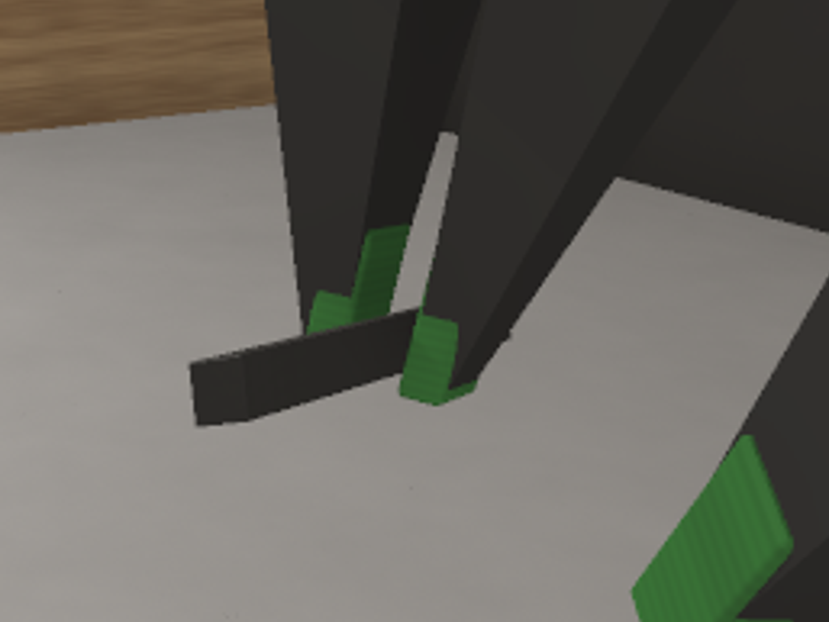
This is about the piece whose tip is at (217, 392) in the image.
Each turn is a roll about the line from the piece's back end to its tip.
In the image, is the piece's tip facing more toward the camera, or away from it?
Toward

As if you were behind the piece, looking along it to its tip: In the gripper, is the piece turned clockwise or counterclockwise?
Clockwise
